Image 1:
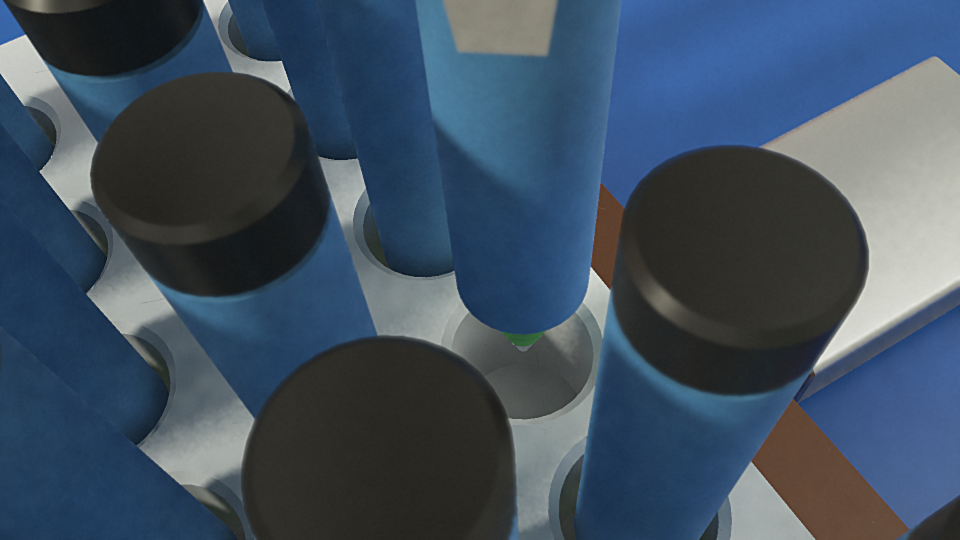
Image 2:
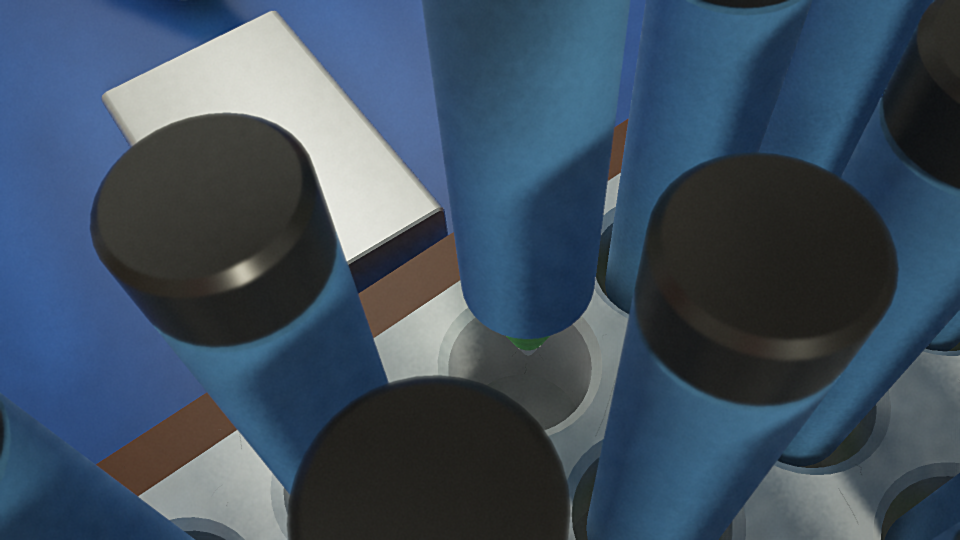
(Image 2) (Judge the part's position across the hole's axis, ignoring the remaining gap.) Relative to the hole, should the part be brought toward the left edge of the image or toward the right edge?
It should be brought toward the left edge.

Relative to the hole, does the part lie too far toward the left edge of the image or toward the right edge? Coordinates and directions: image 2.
It lies too far toward the right edge.
